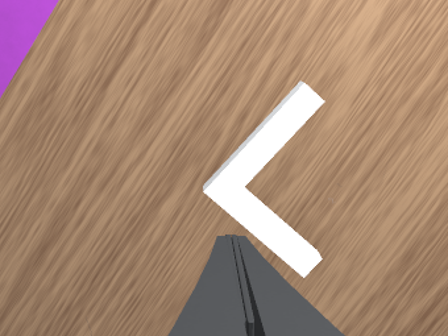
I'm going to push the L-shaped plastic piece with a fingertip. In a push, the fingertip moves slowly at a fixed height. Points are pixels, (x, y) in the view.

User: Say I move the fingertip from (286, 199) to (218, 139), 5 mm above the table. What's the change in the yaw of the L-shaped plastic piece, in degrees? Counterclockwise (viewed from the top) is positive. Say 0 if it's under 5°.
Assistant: 0
